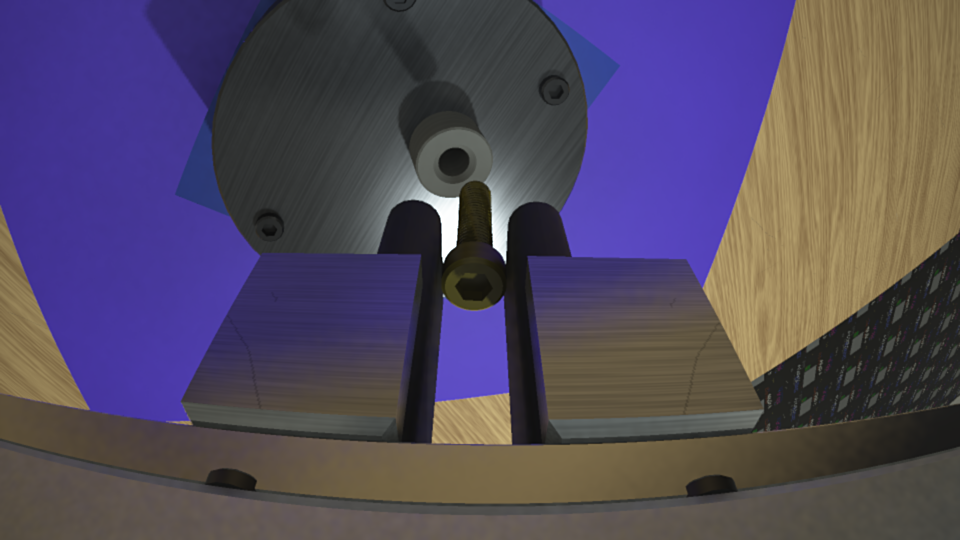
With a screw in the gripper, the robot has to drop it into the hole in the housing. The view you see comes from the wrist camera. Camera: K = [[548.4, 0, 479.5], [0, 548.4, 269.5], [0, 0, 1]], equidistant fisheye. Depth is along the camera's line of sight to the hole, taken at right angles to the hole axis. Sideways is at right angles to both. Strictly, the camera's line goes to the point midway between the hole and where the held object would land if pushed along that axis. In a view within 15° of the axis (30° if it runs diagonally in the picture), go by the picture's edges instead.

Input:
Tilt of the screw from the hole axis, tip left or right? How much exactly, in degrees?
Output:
right, 11.7°
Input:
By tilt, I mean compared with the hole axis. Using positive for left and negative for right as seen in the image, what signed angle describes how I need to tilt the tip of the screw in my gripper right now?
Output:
11.7°
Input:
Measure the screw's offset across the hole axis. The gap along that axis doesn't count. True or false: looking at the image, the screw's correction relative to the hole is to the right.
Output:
False
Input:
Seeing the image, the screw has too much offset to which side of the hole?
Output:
The right
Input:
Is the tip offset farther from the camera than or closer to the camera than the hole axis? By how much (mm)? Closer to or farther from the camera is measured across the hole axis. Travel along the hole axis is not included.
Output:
farther, 0.4 mm
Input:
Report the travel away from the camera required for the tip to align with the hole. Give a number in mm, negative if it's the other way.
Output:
-0.4
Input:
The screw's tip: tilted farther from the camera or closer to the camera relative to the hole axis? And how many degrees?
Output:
farther, 8.8°
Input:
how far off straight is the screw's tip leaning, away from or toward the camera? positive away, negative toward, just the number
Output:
+8.8°
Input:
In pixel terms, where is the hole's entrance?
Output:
(455, 164)
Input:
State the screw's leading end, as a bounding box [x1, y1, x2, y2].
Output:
[459, 180, 490, 207]
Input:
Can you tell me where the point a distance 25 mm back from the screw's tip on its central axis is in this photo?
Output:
(474, 268)
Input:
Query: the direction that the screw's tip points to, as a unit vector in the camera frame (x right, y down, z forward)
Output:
[0.00, -0.55, 0.83]
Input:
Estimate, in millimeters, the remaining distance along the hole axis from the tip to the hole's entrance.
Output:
13.3 mm
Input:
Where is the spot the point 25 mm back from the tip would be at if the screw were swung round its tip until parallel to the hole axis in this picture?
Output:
(515, 273)
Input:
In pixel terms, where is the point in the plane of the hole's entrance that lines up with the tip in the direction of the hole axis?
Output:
(459, 163)
